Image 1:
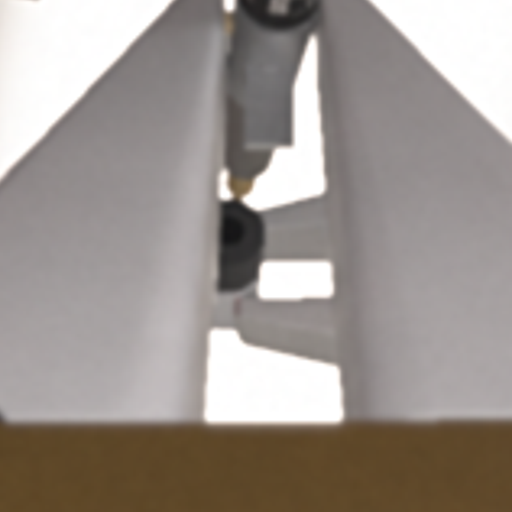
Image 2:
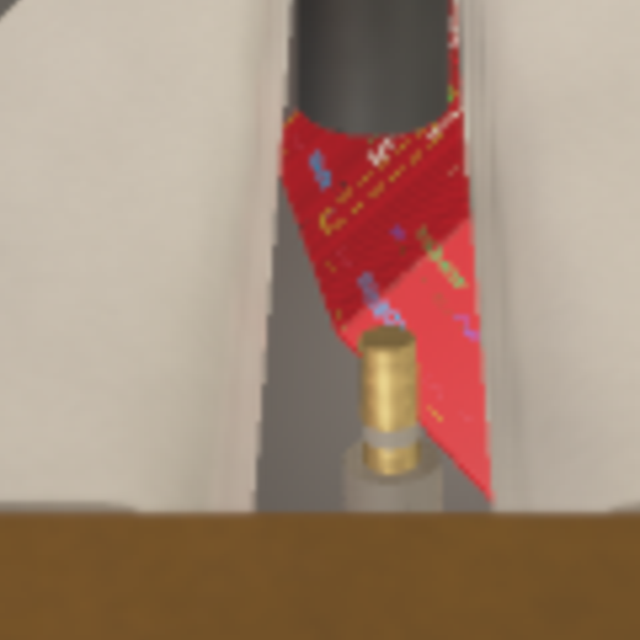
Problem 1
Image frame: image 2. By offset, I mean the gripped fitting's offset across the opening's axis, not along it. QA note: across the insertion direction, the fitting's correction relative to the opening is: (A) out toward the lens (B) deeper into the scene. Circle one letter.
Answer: B

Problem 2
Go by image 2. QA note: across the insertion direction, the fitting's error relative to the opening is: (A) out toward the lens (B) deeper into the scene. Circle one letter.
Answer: A

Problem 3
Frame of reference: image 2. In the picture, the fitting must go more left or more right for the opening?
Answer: More left

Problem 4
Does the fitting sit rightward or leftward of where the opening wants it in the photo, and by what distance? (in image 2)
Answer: Rightward, 1 mm

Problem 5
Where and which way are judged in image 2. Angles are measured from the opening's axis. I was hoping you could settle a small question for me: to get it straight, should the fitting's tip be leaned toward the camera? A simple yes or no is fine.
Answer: Yes

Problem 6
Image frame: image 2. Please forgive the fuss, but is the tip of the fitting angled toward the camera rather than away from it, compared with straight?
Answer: No

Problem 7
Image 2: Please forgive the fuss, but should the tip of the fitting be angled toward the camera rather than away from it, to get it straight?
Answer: Yes
